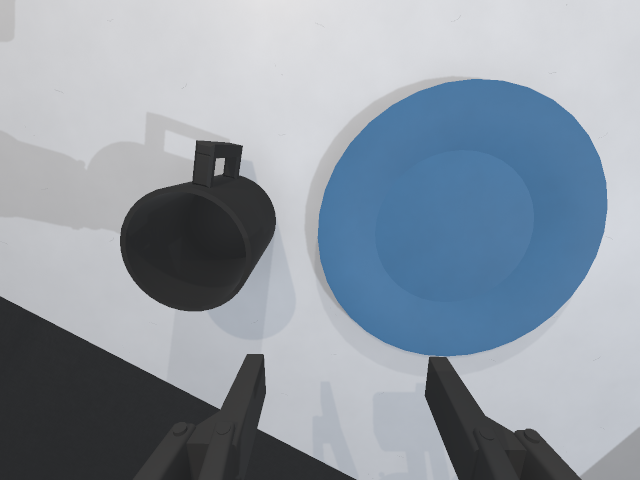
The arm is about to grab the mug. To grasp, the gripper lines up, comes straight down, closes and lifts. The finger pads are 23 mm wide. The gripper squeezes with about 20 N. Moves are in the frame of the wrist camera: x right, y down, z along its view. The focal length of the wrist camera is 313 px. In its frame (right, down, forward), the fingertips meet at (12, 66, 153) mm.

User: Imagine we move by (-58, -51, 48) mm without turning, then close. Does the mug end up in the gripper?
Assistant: No

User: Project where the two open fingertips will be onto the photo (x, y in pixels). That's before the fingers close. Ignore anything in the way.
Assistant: (188, 262) and (310, 263)

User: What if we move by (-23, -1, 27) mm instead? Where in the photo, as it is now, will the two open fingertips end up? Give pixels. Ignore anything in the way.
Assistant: (232, 353) and (369, 355)

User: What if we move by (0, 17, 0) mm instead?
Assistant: (265, 408) and (426, 411)

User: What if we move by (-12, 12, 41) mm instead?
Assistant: (257, 364) and (385, 366)

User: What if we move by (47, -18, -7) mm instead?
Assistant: (362, 342) and (533, 344)
